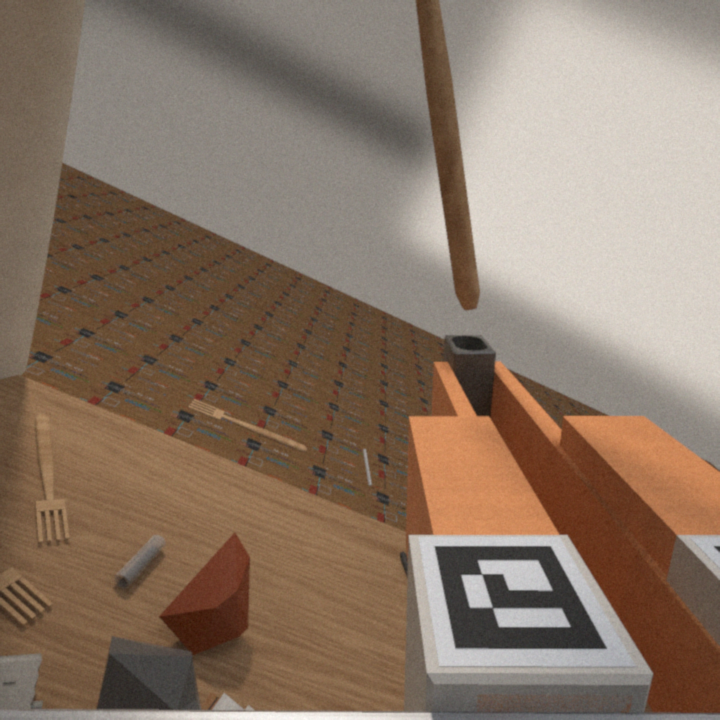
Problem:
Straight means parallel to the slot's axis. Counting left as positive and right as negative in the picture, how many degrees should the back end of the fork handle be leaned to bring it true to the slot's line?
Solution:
-11°

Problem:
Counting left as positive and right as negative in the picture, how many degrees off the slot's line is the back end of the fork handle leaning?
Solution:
11°

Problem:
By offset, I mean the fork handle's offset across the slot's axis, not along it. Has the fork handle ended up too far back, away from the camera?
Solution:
Yes
